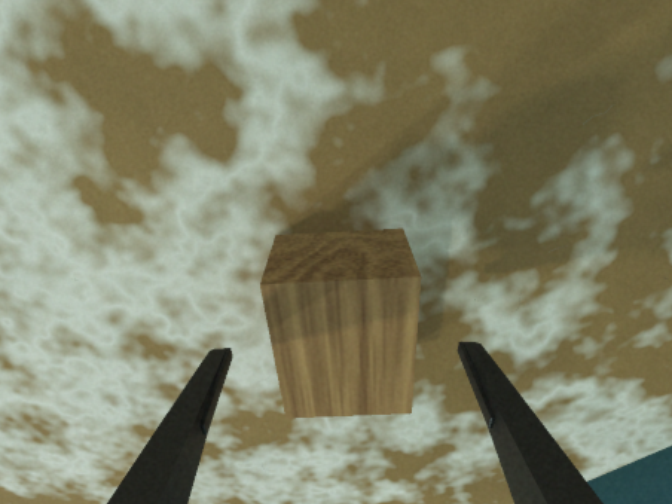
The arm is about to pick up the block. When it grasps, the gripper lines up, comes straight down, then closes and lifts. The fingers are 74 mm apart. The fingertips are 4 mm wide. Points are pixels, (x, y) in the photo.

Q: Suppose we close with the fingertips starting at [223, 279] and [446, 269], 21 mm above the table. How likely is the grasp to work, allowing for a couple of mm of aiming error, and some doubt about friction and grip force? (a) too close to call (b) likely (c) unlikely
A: b
